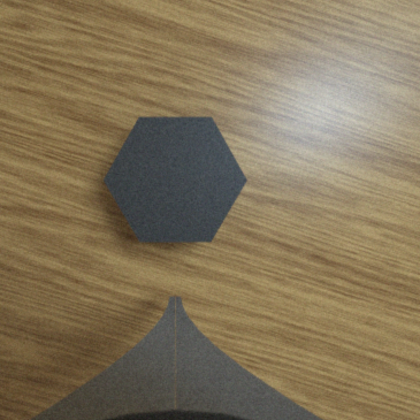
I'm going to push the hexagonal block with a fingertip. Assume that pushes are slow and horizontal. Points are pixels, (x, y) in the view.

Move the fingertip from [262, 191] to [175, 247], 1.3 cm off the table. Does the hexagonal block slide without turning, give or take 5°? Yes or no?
No
